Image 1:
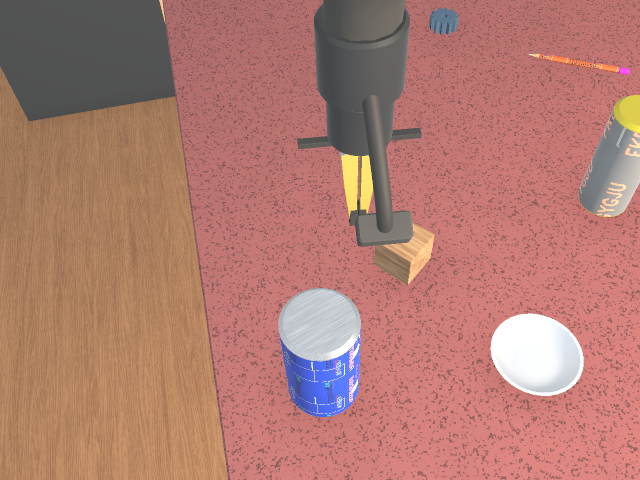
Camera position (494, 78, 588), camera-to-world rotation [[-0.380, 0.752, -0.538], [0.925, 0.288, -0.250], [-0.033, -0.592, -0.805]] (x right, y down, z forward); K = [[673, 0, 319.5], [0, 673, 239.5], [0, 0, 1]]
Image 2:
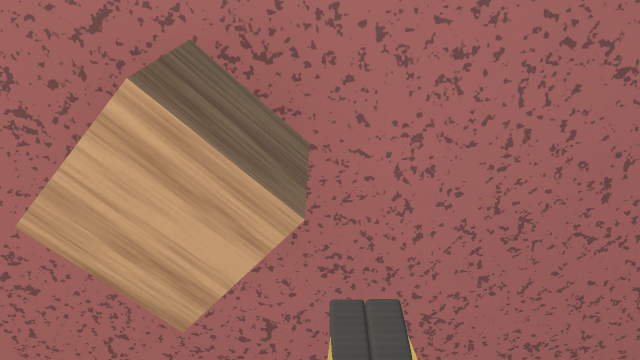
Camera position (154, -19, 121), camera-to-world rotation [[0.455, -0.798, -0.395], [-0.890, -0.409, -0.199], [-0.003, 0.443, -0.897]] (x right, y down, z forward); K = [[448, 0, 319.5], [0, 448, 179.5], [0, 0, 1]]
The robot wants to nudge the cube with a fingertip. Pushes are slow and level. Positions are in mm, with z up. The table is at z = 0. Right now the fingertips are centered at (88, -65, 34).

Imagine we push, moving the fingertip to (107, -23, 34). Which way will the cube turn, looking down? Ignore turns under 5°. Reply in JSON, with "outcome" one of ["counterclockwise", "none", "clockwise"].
{"outcome": "counterclockwise"}

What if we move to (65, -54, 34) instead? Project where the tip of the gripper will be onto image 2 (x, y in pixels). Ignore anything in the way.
(284, 354)

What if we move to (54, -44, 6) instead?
(249, 298)
